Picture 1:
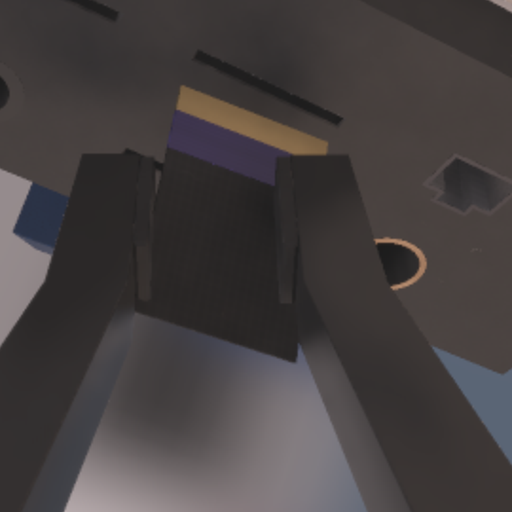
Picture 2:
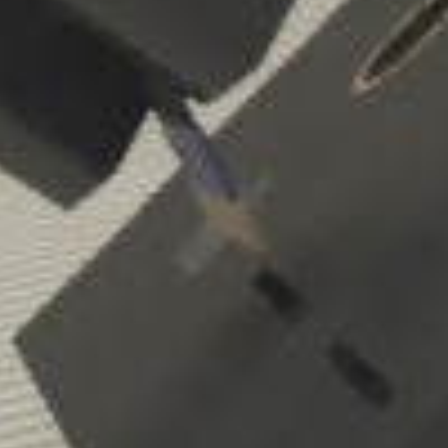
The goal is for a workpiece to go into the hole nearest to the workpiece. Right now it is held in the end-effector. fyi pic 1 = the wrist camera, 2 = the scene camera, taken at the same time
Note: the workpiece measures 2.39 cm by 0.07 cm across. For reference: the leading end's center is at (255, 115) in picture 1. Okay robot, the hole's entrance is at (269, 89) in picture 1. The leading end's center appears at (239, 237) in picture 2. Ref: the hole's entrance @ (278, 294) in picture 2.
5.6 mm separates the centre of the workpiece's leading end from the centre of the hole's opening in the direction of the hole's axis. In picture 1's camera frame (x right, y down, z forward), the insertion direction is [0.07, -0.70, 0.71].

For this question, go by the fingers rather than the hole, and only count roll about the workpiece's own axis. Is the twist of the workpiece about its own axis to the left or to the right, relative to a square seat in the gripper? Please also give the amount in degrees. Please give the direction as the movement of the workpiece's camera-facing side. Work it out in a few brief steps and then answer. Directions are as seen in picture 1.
Across its leading end, its midline runs from (182, 86) to (325, 142)
Square in the fingers, that would run from (176, 103) to (335, 127)
So it's rolled about 25° to the right
Answer: 25° right
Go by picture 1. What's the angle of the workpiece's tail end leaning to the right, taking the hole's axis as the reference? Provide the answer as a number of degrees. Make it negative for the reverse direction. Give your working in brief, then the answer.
Leading end at (255, 115)
30 mm back along its center line: (220, 309)
If it were straight, that would be at (246, 279)
The difference has a component of 24.9 px to the left
At about 7.78 px/mm, that's 24.9 / 7.78 = 3.2 mm
Its tail end leans asin(3.2 / 30) = 6° that way, so its leading end points to the right
Answer: -6
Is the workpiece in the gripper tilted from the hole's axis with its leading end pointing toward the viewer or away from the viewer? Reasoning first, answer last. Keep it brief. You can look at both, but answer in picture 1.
Leading end at (255, 115)
30 mm back along its center line: (220, 309)
If it were straight, that would be at (246, 279)
The difference has a component of 40.6 px away from the viewer
At about 4.78 px/mm, that's 40.6 / 4.78 = 8.5 mm
Its tail end leans asin(8.5 / 30) = 16° that way, so its leading end points toward the viewer
Answer: toward
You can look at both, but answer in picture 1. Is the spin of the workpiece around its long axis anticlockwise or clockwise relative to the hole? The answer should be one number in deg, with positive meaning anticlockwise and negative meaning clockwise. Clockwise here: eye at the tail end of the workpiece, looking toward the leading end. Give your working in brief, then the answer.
Across its leading end, its midline runs from (182, 86) to (325, 142)
Matched to the hole, that would run from (184, 85) to (323, 143)
So it's rolled about 2° anticlockwise
Answer: 2
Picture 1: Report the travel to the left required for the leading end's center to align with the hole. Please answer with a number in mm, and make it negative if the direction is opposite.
-1.9
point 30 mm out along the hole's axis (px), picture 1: (263, 245)
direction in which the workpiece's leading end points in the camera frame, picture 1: [0.17, -0.86, 0.48]
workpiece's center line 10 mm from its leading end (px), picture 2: (177, 121)
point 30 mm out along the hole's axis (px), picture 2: (1, 20)
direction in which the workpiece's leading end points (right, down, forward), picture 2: [0.47, 0.88, 0.00]
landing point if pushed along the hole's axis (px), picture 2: (290, 288)
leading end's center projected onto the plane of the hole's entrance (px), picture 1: (256, 89)
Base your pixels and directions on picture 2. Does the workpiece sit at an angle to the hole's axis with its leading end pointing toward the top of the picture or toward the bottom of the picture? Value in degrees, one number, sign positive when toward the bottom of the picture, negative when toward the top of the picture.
17
